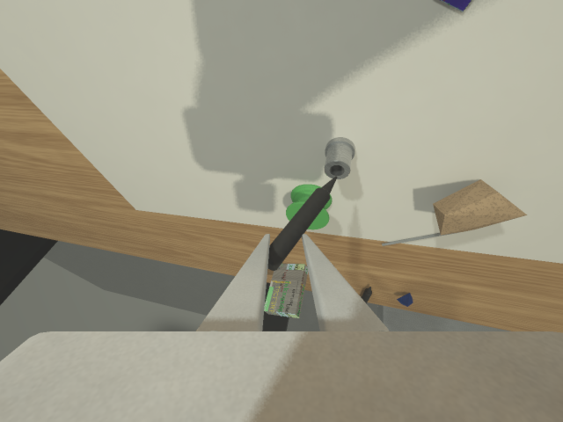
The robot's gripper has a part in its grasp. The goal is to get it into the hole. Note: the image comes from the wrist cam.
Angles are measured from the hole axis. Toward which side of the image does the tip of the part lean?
Right

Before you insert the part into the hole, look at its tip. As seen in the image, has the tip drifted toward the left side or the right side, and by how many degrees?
The right side, 21.4 degrees

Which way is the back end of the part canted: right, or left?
It's canted left.

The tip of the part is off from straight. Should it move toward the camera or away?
toward

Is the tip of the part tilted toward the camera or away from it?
away
